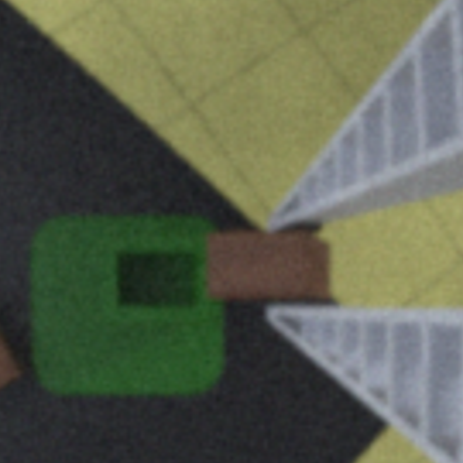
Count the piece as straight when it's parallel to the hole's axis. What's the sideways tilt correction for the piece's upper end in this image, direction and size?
Right, 22°
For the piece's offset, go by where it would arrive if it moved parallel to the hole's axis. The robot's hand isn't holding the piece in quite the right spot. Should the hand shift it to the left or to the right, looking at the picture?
It should shift it to the left.
